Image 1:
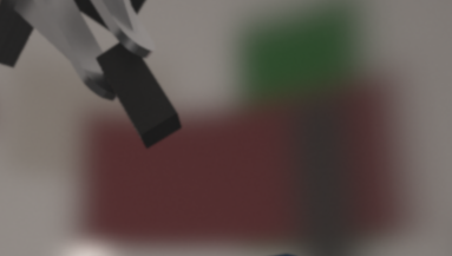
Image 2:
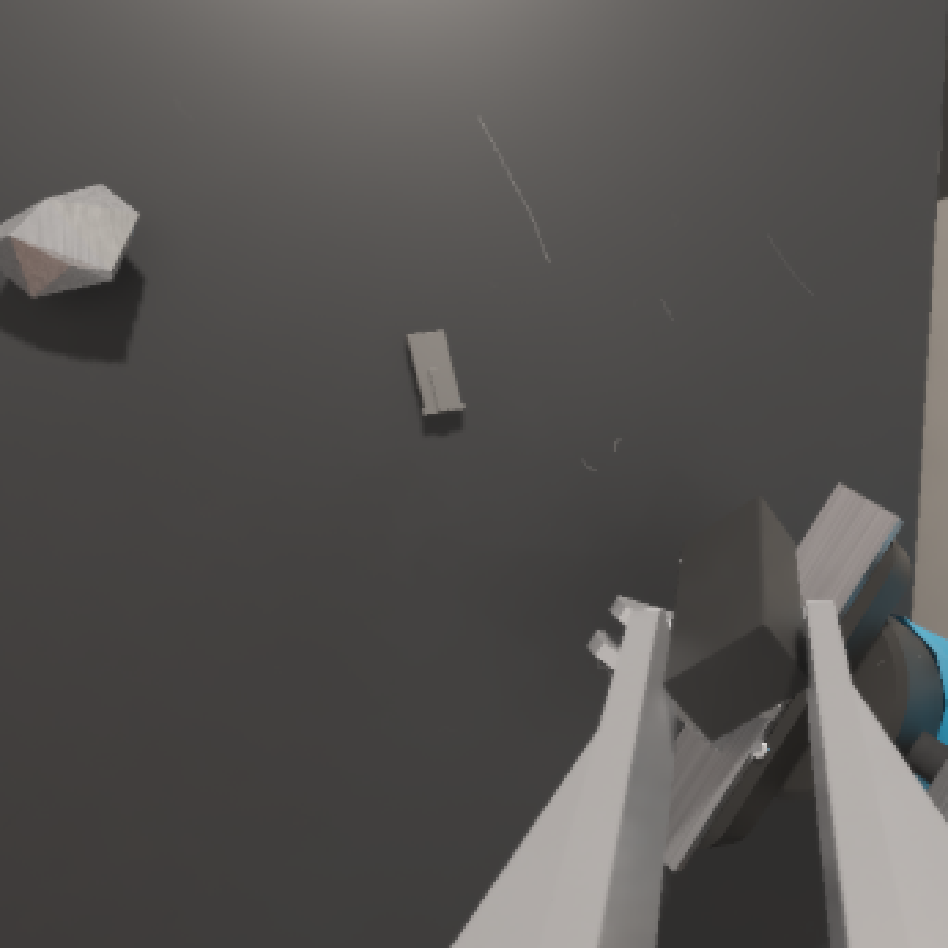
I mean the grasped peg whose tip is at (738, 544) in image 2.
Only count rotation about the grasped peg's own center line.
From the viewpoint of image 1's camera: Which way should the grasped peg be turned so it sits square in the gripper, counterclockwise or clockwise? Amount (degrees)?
Counterclockwise, 31 degrees
